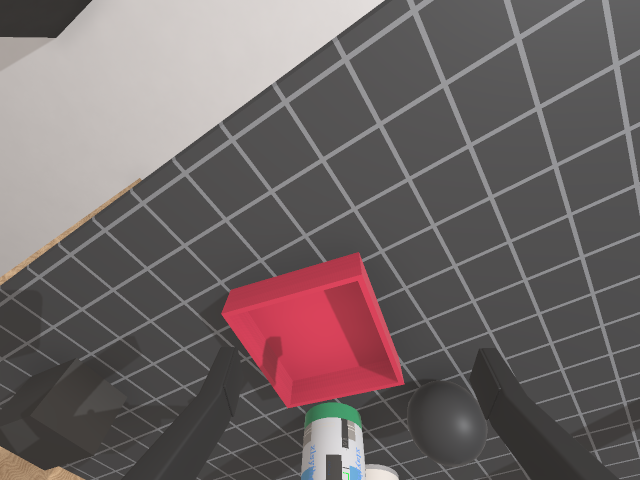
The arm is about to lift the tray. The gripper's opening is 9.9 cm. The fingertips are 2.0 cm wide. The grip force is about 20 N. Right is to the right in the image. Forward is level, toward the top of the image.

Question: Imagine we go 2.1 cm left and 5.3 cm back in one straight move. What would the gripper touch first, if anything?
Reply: Nothing
